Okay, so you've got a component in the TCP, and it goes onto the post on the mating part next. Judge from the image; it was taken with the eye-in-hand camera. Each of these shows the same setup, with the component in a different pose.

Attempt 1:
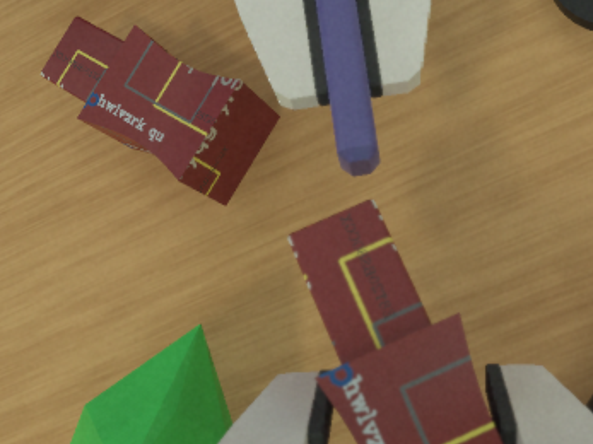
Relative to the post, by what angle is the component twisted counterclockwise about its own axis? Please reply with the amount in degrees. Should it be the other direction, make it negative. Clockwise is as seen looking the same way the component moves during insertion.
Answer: 0.0

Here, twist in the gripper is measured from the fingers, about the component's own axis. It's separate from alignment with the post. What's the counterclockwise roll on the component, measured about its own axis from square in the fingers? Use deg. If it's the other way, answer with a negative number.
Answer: +0.2

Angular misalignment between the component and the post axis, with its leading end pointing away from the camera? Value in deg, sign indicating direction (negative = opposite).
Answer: +1.5
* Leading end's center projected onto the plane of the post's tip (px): [328, 178]
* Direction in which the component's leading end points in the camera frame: [-0.41, -0.88, 0.23]

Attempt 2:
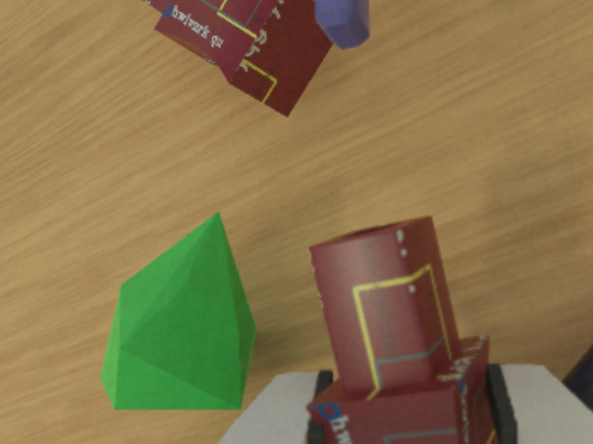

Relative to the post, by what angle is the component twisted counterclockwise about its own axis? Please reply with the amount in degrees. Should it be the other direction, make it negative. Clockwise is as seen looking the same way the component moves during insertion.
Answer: +5.4

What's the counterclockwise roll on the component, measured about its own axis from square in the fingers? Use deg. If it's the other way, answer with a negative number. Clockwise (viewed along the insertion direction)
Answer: +17.7

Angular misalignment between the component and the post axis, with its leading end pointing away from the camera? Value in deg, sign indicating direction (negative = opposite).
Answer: -18.3
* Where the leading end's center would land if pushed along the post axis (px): [367, 50]
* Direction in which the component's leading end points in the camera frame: [-0.22, -0.97, -0.09]

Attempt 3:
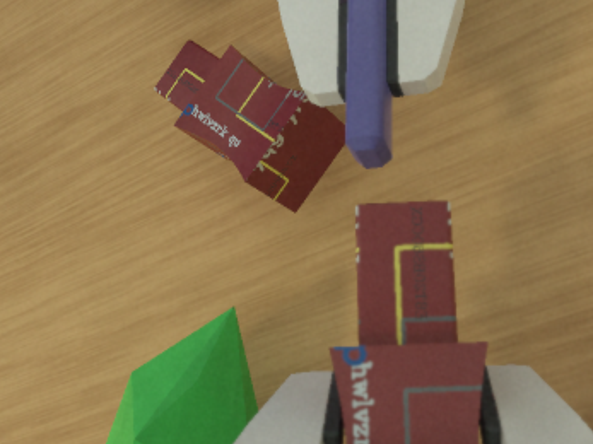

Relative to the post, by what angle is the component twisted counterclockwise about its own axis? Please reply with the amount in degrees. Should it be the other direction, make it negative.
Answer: -11.1

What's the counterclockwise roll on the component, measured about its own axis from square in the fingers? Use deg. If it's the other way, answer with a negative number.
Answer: 0.0

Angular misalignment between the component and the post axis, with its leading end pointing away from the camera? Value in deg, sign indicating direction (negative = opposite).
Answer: -6.3
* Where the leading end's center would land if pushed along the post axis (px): [402, 155]
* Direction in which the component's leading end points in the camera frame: [-0.03, -0.97, 0.22]

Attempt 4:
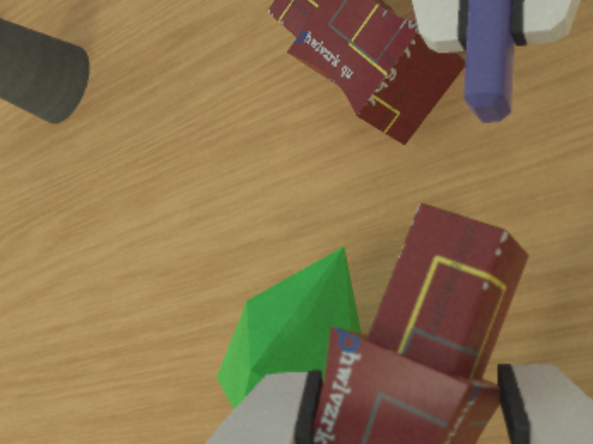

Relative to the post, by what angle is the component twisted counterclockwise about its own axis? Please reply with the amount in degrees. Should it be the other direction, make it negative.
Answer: +1.4

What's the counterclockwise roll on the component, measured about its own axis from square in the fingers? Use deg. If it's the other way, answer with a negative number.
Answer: +21.3

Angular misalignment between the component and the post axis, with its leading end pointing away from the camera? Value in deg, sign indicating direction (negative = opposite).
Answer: -4.6
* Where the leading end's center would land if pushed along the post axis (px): [483, 108]
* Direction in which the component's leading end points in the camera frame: [0.37, -0.93, 0.05]

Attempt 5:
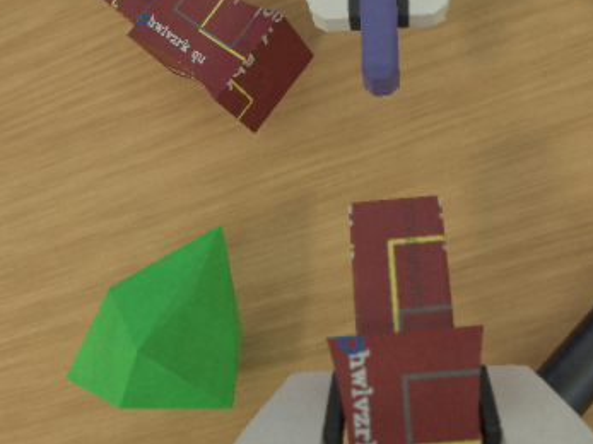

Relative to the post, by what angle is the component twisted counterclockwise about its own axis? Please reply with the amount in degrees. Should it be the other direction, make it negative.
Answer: +0.8

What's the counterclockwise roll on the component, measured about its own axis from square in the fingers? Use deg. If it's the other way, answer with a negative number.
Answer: +0.9

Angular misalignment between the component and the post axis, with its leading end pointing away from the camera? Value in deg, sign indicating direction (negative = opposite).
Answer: +5.6
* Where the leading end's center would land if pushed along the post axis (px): [391, 77]
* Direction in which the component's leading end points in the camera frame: [-0.07, -0.95, 0.31]

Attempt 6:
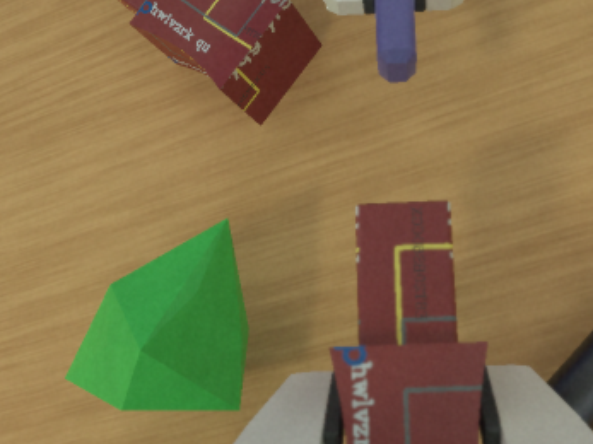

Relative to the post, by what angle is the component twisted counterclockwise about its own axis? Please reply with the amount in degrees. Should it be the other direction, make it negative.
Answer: 0.0

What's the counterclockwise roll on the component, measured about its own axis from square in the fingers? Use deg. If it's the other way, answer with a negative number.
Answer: 0.0

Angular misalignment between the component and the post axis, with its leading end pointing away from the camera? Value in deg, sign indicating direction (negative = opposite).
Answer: 0.0
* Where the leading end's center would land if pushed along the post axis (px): [397, 73]
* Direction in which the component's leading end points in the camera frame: [-0.03, -0.97, 0.22]

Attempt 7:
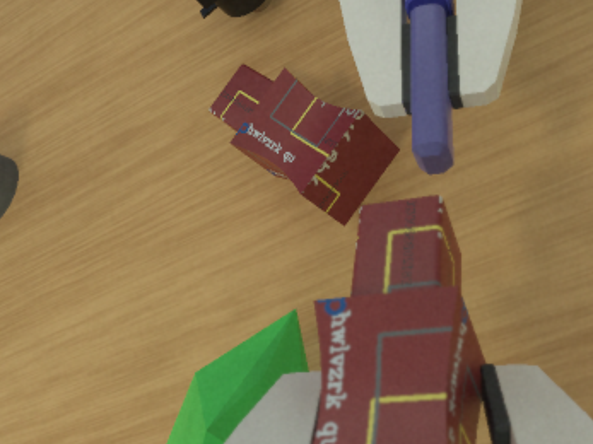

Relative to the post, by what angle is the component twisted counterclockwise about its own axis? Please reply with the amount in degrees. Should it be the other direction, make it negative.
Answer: +2.4

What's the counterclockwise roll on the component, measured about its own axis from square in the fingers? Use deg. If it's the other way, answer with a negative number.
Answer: +13.4

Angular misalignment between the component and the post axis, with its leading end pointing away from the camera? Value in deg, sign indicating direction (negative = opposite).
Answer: +14.9
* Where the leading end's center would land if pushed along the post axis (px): [412, 169]
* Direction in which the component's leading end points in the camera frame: [0.07, -0.80, 0.59]
